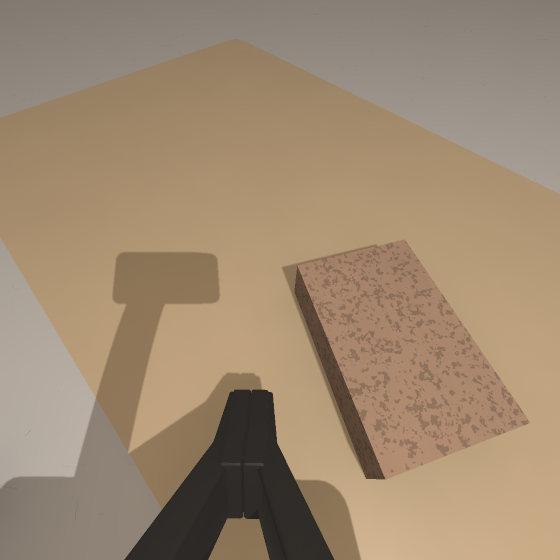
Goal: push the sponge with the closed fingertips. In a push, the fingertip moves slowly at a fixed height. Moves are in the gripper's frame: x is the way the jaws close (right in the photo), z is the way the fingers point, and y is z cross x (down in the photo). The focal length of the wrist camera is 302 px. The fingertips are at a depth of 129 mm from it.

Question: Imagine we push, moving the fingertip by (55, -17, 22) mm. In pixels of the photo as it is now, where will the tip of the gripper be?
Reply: (369, 352)

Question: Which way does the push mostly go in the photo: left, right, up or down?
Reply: right

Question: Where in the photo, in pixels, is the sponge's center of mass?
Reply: (387, 343)

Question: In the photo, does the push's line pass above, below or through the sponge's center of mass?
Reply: Through it

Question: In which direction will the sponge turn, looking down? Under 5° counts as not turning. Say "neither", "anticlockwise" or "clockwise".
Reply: neither

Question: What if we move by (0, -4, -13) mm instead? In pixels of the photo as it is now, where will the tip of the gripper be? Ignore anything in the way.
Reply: (248, 432)

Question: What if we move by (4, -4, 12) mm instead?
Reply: (263, 386)
